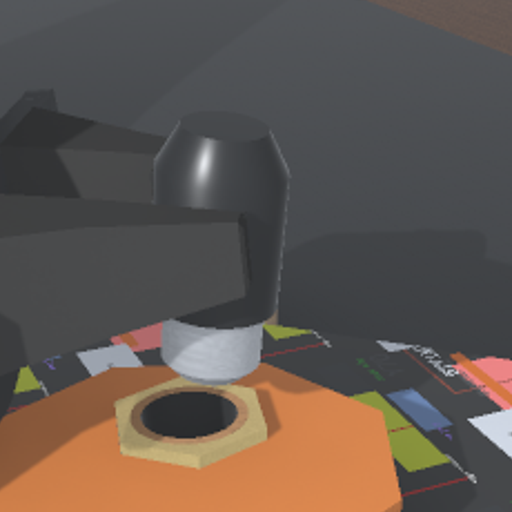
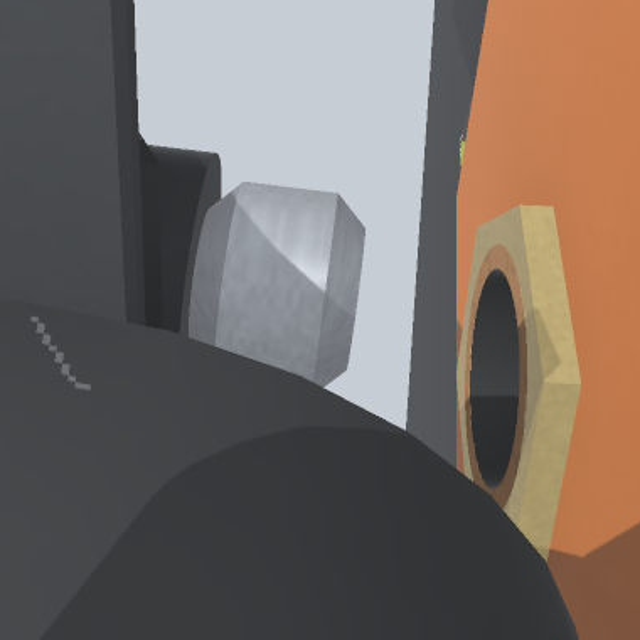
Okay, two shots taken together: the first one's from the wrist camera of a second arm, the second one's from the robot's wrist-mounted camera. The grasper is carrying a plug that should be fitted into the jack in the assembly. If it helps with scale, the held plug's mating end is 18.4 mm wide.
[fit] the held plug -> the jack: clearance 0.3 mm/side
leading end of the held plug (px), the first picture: (209,368)
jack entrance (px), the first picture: (189,414)
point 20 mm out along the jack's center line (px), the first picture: (182,319)
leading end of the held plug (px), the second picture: (355,299)
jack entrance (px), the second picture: (492,377)
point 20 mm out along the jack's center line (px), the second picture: (262,364)
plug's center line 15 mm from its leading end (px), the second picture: (190,276)
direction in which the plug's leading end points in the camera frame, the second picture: [0.98, 0.13, -0.15]
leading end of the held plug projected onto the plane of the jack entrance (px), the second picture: (491,305)
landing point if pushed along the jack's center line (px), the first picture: (213,424)

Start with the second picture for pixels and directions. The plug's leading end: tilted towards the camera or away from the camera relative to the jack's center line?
towards

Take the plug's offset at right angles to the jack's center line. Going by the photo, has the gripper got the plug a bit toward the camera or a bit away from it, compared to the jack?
A bit away from the camera, 1.3 mm.

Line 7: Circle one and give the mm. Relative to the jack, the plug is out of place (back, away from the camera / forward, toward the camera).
Back, away from the camera, 1.3 mm

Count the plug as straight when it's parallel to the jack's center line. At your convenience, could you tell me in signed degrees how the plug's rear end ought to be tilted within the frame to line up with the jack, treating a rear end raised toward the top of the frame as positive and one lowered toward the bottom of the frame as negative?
-5°

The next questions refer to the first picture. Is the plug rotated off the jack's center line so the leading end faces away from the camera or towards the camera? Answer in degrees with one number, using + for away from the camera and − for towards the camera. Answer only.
2

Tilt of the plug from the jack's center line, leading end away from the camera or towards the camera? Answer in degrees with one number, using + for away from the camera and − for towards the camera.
2
